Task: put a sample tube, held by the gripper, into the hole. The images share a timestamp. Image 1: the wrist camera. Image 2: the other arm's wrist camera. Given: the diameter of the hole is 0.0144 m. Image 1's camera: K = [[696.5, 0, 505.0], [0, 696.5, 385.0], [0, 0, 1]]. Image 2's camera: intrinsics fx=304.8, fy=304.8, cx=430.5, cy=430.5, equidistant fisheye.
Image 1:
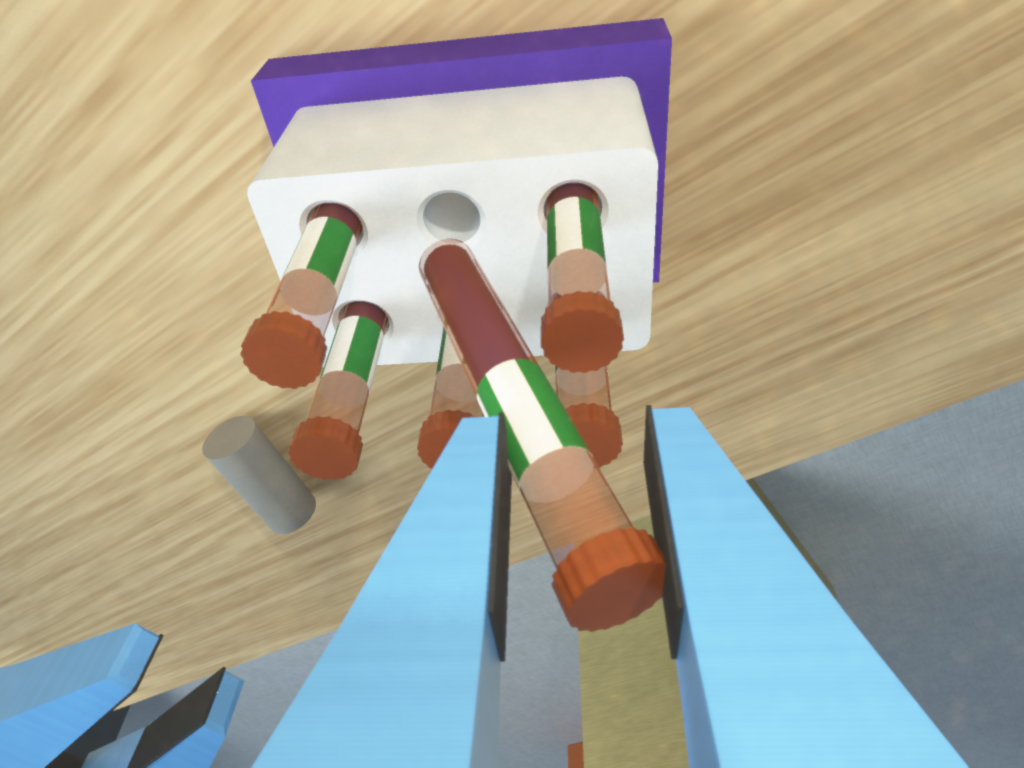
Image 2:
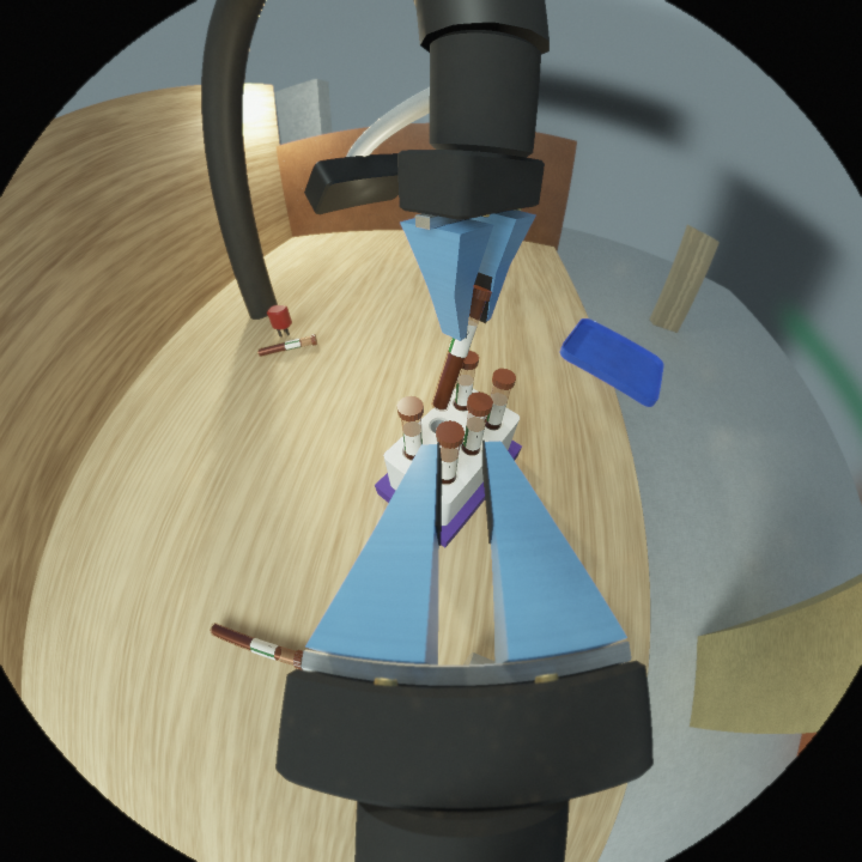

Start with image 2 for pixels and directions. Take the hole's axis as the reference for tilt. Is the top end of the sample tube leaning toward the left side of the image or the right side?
Right side
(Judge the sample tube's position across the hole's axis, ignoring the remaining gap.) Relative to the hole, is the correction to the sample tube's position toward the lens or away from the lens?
Toward the lens
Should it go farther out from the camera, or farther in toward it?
Farther in toward the camera, 1.5 mm.
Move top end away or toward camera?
toward
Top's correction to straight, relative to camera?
16.3° toward the camera.
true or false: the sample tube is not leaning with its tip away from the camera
true
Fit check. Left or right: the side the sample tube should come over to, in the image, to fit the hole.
Right
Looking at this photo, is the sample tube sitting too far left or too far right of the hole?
It's sitting too far left.
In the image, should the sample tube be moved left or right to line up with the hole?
Right
